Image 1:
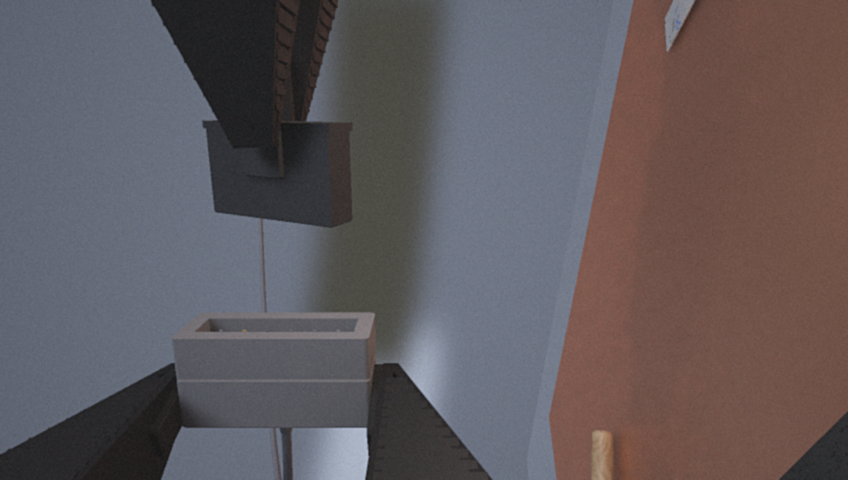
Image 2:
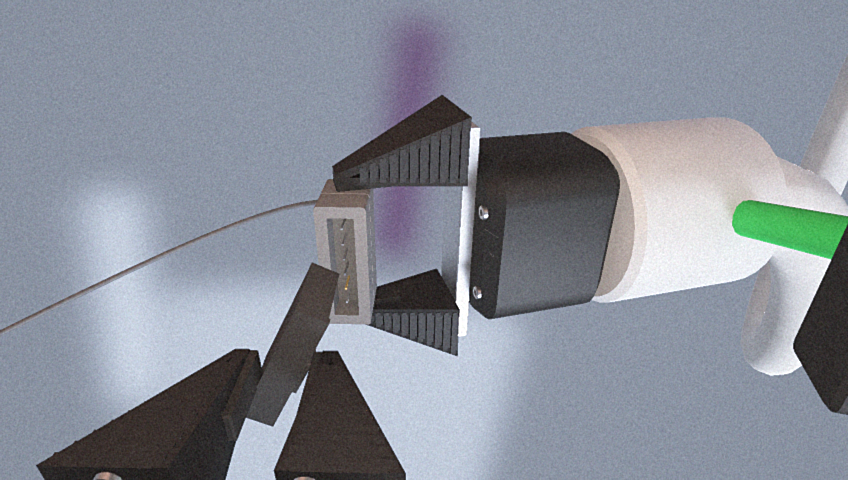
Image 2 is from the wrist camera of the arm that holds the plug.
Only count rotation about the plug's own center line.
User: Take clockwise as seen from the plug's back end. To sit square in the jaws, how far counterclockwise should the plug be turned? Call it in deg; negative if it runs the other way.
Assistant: 27.0
